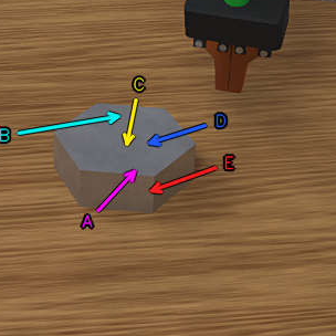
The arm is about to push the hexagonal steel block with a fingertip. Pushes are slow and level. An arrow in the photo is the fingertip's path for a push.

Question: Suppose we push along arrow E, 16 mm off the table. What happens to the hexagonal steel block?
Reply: It slides, and turns clockwise by about 15° (seen from above).
